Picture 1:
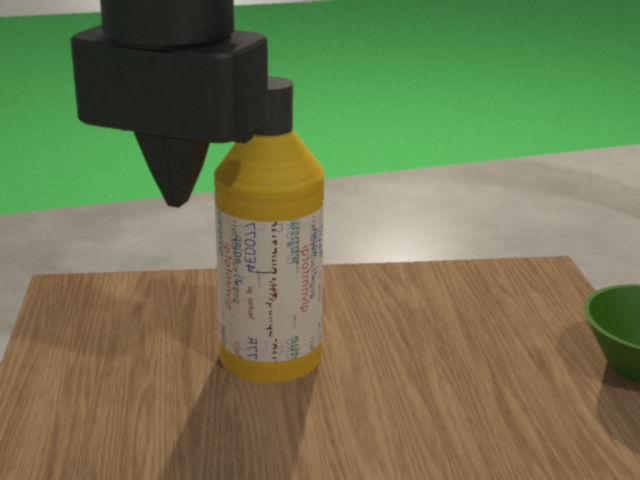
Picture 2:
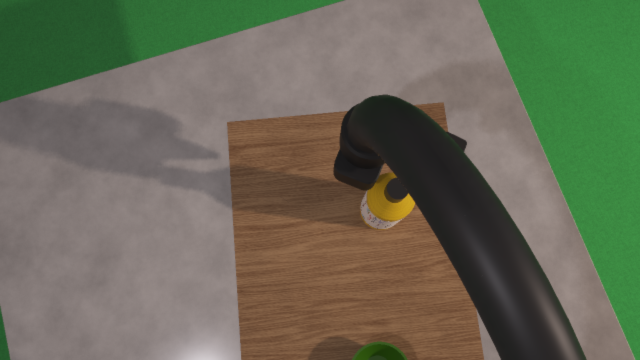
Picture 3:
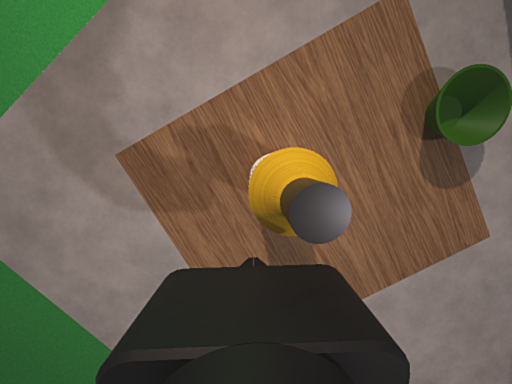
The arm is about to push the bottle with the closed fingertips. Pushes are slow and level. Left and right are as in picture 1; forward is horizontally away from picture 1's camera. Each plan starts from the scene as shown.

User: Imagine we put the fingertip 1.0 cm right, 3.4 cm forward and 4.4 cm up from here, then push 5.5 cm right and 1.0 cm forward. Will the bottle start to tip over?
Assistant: Yes

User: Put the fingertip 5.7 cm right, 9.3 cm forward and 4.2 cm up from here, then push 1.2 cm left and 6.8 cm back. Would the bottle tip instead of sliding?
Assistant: Yes.
